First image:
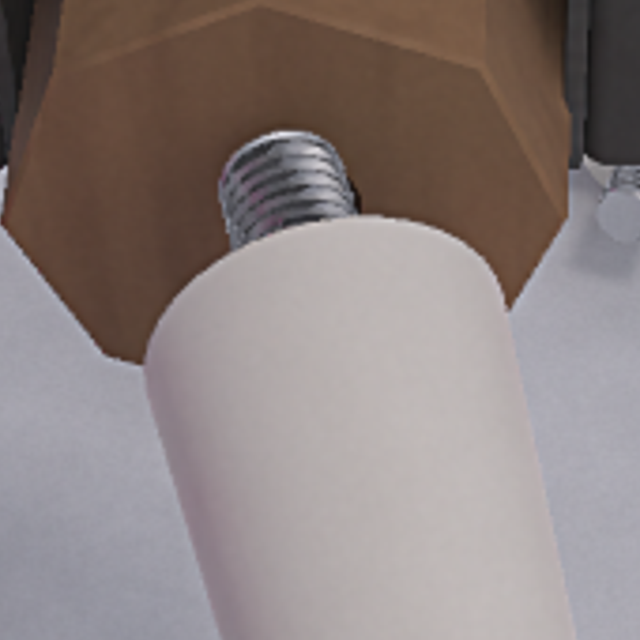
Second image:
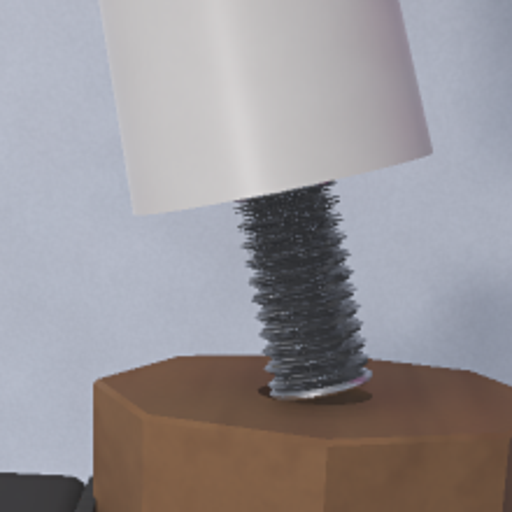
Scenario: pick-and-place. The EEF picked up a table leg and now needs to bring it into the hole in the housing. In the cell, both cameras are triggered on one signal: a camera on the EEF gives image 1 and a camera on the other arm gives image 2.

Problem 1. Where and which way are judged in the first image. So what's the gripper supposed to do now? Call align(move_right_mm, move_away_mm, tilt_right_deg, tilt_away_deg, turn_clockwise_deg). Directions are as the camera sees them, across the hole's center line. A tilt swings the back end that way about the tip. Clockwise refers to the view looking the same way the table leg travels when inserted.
align(1.2, 5.1, -14, 1, 0)
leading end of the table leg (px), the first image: (279, 173)
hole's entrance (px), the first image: (291, 207)
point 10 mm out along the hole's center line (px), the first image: (284, 302)
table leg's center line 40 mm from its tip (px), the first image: (383, 579)
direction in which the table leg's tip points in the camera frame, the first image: [-0.16, -0.84, 0.51]
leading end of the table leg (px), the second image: (322, 388)
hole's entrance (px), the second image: (315, 393)
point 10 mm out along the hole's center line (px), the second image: (320, 288)
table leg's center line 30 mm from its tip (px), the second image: (256, 48)
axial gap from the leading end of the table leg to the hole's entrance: 1.5 mm
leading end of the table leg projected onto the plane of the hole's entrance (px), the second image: (321, 403)
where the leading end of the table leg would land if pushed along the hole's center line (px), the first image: (280, 160)
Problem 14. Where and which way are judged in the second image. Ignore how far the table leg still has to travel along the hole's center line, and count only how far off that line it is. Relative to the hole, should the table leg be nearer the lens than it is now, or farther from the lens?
Farther
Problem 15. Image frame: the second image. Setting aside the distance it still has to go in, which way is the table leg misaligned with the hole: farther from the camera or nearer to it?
Nearer
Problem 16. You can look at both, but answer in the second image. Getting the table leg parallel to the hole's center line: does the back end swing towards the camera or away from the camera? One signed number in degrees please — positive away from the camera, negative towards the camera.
0
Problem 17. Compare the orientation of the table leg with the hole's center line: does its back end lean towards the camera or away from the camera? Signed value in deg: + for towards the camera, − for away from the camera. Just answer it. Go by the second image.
0
